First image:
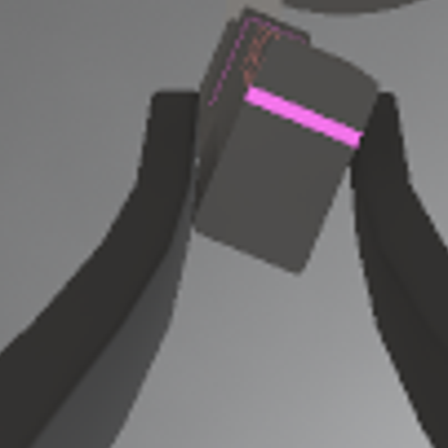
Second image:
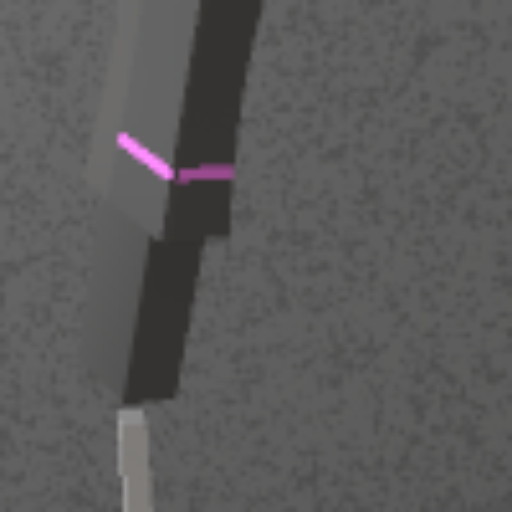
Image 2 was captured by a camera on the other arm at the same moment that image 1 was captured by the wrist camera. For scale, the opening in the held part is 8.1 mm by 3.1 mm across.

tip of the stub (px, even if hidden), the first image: (250, 43)
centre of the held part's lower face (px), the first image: (236, 69)
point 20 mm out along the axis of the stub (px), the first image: (245, 114)
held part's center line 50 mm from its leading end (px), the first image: (268, 124)
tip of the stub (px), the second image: (131, 416)
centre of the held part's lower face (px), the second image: (125, 378)
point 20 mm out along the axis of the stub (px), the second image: (119, 238)
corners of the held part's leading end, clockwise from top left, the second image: (74, 357), (126, 351), (177, 399), (123, 406)
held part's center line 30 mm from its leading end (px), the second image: (167, 123)
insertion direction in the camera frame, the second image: [0.07, 0.97, 0.23]
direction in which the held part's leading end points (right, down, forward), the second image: [-0.14, 0.86, 0.50]
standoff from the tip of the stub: 4.0 mm
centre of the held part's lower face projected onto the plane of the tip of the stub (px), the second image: (127, 412)
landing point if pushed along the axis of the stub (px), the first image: (237, 56)

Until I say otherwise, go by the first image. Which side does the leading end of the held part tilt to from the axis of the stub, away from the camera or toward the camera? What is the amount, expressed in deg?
away, 20°

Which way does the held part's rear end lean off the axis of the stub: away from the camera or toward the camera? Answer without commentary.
toward

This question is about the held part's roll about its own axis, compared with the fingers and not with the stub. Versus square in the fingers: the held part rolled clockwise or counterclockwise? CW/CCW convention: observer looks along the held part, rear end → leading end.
clockwise

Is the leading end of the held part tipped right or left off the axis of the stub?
left

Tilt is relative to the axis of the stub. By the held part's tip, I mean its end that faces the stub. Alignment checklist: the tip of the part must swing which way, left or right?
right

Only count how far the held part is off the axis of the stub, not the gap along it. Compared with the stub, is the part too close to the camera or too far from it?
Too far

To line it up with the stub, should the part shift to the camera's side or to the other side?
the camera's side

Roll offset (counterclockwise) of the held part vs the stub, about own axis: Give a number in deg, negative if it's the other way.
26

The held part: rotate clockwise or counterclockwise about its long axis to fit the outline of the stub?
clockwise
